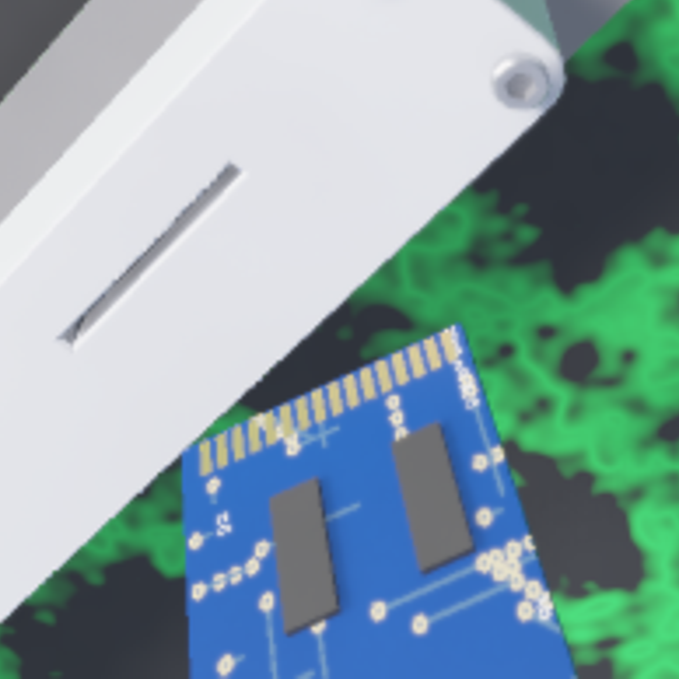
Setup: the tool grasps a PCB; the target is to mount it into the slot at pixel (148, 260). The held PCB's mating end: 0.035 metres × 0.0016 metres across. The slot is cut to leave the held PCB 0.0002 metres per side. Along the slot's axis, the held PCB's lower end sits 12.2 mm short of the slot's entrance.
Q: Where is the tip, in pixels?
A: (322, 389)

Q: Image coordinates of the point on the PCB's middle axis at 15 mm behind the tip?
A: (347, 527)

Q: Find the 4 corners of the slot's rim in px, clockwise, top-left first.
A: (230, 164), (243, 174), (71, 349), (59, 340)

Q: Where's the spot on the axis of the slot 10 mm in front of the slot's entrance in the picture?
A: (127, 319)

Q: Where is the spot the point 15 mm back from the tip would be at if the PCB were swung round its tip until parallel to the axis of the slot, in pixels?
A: (310, 510)

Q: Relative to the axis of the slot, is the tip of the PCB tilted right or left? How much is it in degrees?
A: 16° left

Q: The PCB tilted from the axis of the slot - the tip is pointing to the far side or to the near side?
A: Near side

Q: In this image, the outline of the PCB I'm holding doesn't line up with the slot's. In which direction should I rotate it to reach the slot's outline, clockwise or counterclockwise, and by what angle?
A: Counterclockwise, 25°.

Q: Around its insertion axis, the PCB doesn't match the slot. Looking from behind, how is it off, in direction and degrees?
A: Clockwise by 25°

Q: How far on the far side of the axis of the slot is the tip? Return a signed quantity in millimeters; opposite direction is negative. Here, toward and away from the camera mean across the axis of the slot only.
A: 2

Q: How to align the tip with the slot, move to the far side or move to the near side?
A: Near side
